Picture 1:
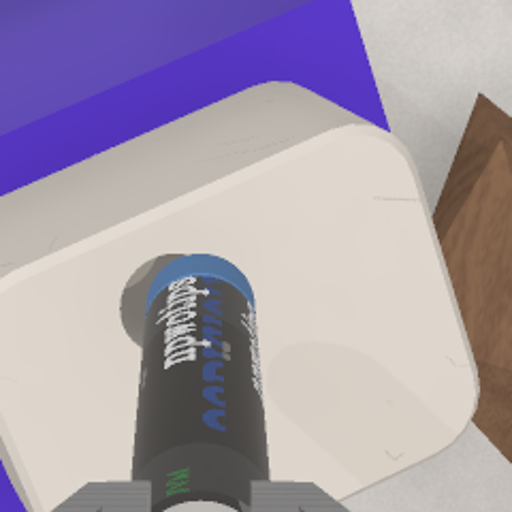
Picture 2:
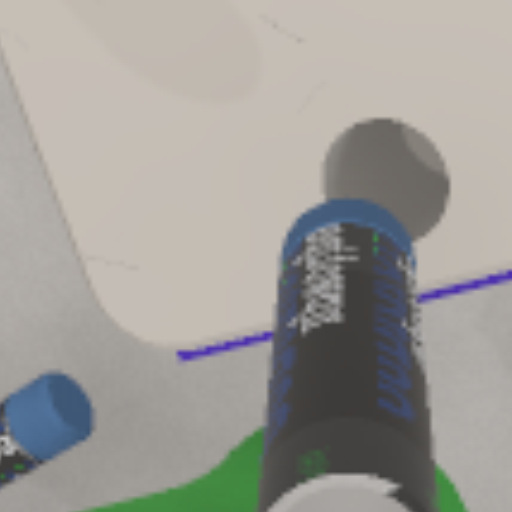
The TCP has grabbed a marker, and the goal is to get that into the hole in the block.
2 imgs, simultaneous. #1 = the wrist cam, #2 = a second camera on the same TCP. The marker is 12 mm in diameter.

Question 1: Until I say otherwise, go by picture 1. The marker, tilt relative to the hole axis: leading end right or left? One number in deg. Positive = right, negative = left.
17.7

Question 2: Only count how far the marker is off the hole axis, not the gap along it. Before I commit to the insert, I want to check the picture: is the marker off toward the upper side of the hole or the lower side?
It's off toward the upper side in the picture.
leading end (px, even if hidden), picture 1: [200, 303]
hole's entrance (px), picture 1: [170, 304]
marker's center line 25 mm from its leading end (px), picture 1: [200, 382]
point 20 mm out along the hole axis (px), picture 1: [224, 358]
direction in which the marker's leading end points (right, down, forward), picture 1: [0.00, -0.36, 0.93]
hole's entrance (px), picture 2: [385, 183]
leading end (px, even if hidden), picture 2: [347, 259]
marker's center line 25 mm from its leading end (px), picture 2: [347, 351]
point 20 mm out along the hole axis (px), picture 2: [317, 242]
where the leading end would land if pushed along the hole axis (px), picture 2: [386, 223]
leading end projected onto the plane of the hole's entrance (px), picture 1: [169, 273]

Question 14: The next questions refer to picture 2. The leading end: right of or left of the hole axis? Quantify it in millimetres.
0 mm
